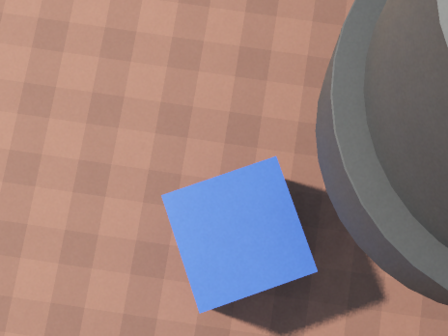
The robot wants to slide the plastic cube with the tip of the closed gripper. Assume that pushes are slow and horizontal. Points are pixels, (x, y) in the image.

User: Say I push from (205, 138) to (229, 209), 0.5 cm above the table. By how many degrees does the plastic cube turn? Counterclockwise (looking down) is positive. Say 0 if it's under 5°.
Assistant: 0
